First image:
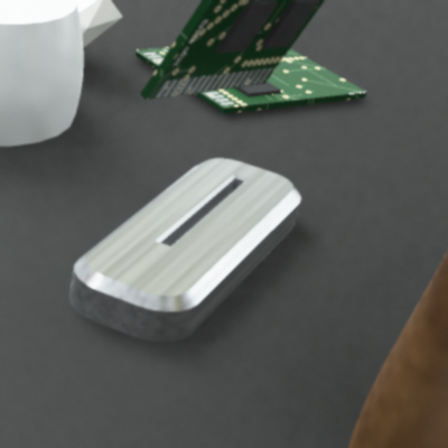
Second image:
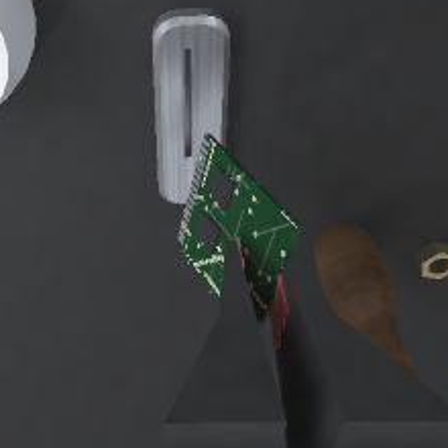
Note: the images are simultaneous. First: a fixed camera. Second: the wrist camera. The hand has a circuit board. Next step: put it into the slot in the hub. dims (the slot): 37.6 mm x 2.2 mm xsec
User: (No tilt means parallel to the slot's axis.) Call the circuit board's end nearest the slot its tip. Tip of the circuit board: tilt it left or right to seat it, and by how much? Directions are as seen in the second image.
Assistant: Right by 22°
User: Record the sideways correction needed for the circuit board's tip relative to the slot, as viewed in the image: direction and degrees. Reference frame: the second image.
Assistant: Right, 22°
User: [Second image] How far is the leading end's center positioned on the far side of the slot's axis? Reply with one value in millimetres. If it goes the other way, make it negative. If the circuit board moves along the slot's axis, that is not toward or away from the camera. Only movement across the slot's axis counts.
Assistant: +12
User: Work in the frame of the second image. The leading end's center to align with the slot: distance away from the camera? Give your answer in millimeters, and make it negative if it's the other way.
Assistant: -12
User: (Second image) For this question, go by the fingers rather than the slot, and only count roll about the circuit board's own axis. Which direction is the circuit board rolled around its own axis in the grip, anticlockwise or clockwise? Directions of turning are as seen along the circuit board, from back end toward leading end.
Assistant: clockwise
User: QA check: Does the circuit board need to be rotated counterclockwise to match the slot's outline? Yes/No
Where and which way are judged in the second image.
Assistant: Yes
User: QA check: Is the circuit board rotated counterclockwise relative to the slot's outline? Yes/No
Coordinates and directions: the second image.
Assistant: No
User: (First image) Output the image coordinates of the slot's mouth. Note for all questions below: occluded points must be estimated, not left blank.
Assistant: (204, 208)
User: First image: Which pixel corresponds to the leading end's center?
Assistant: (205, 89)
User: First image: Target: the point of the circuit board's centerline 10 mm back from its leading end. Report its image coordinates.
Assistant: (236, 43)
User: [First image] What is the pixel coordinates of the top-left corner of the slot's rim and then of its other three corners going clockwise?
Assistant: (159, 241), (235, 175), (245, 178), (170, 244)
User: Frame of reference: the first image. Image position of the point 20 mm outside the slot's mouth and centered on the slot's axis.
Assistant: (226, 110)
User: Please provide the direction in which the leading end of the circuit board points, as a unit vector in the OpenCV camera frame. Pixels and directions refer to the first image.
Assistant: [-0.44, 0.70, 0.57]
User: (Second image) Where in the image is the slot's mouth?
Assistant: (188, 107)
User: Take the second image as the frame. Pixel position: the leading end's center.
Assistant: (191, 191)
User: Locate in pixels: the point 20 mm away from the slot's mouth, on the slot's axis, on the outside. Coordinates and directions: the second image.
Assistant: (192, 142)
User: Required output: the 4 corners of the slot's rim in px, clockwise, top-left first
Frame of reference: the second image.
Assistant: (184, 49), (192, 49), (191, 157), (185, 158)
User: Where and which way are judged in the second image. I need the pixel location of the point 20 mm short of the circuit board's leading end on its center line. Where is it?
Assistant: (224, 231)
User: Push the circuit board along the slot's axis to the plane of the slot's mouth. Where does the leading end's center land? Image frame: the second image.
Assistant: (186, 140)
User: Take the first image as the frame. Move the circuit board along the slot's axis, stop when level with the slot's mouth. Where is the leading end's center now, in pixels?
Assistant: (176, 228)
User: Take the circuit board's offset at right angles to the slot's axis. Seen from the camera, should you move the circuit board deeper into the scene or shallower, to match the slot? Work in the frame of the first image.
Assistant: Deeper
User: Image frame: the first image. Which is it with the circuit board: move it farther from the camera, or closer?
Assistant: Move it farther from the camera, 11 mm.
